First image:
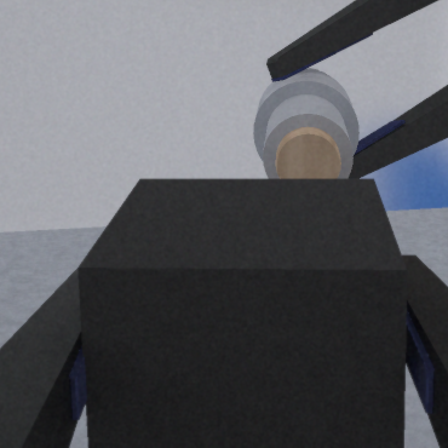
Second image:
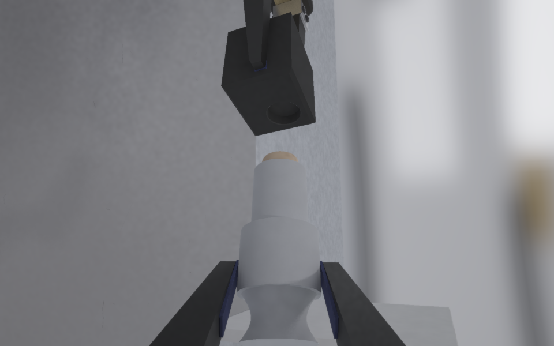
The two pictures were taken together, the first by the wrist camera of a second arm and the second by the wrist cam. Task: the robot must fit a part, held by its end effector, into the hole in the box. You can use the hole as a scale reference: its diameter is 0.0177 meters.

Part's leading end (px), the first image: (308, 164)
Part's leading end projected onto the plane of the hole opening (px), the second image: (280, 90)
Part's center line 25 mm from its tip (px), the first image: (306, 139)
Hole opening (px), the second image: (283, 113)
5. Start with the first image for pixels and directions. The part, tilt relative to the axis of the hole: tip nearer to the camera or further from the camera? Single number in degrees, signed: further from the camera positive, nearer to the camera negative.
0
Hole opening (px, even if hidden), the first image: (223, 246)
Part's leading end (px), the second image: (280, 161)
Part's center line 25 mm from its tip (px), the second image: (279, 214)
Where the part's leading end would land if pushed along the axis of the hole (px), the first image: (312, 224)
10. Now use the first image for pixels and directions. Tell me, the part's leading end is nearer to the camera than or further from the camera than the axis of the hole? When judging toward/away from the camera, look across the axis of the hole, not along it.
Nearer
